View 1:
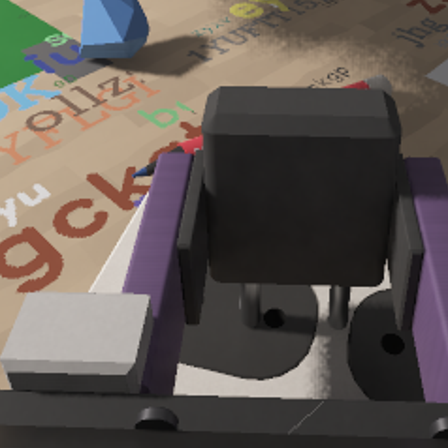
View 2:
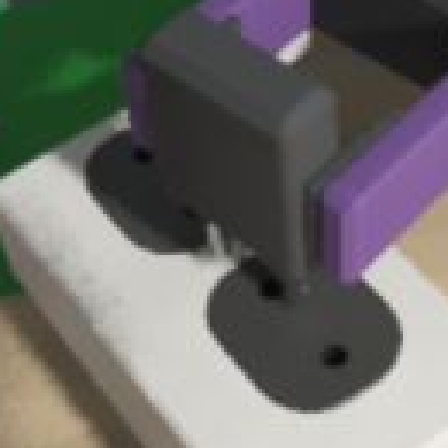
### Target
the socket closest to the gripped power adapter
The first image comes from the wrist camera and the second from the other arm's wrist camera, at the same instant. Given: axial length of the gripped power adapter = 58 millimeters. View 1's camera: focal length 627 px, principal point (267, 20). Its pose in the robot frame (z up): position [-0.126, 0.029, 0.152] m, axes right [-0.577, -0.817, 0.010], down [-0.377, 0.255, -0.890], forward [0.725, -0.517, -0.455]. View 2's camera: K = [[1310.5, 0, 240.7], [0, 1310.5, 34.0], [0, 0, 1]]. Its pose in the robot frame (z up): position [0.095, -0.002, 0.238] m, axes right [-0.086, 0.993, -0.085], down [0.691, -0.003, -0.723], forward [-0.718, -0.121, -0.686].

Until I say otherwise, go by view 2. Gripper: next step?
Turn the gripped power adapter 12° clockwise, as seen from its rear end. Shift the gripped power adapter 7.4 mm to the right and 11.7 mm toward the viewer. Then push it straight in.

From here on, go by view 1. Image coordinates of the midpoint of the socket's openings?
(233, 308)

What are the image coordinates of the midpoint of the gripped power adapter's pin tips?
(294, 321)

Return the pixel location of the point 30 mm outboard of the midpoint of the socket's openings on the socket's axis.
(231, 208)

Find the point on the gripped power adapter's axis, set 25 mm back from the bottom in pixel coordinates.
(296, 237)

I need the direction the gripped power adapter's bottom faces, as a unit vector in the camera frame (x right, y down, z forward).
[0.00, 0.89, 0.46]

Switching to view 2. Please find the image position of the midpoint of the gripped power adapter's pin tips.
(257, 274)

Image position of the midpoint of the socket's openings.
(302, 321)

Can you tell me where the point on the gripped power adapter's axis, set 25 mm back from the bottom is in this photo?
(247, 191)

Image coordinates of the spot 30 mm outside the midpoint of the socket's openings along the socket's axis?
(292, 221)

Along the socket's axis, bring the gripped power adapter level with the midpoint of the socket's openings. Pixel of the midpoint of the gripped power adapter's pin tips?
(257, 275)

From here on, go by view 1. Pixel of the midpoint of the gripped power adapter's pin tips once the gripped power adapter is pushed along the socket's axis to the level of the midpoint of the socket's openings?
(294, 321)

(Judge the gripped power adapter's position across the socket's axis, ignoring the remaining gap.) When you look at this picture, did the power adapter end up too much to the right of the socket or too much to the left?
right

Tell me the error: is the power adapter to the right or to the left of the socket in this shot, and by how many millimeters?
To the right, 13.4 millimeters
